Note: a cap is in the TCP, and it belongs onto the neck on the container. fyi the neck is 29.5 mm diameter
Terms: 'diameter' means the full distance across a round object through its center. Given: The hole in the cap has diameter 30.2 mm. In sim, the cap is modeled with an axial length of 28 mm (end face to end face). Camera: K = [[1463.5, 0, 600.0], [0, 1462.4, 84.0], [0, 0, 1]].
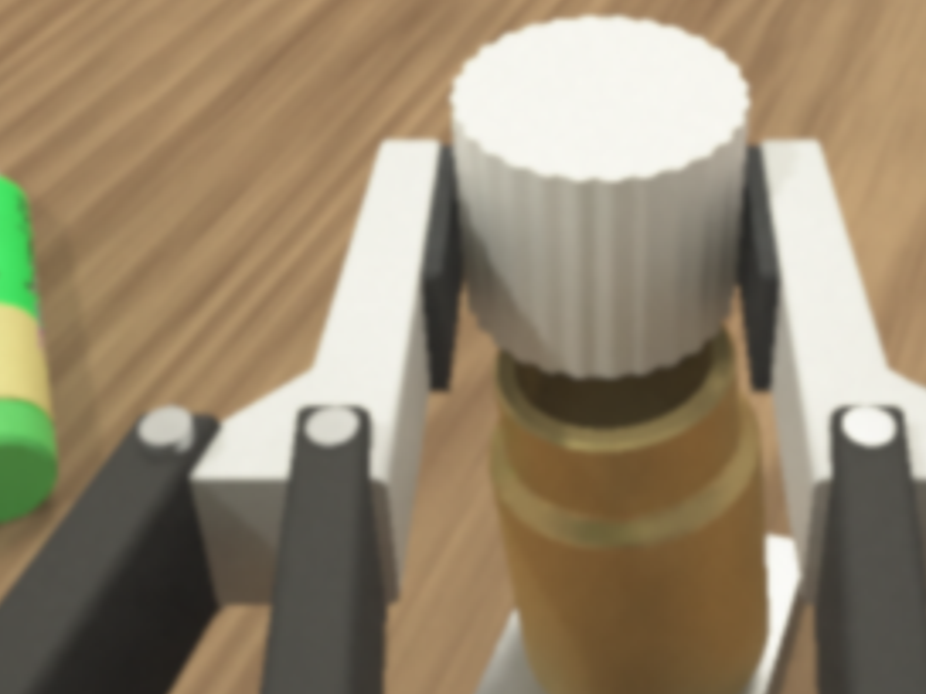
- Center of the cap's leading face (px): (600, 281)
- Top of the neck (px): (613, 356)
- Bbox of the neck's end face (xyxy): [496, 280, 730, 442]
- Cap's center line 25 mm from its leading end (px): (600, 116)
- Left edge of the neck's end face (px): (496, 371)
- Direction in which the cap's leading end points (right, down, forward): [0.00, 0.84, 0.54]
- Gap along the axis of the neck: 3.0 mm
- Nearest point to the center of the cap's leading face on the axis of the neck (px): (611, 337)
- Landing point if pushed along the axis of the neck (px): (602, 299)

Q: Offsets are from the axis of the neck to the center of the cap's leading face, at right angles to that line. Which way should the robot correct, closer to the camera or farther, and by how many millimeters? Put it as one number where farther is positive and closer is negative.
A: -10.6 mm

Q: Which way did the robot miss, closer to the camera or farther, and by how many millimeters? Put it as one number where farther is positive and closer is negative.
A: +10.6 mm

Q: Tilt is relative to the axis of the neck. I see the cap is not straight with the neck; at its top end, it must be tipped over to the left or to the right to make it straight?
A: It must be tipped to the left.

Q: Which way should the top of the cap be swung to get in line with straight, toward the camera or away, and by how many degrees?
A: Away from the camera, 2°

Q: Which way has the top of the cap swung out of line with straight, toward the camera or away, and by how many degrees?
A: Toward the camera, 2°
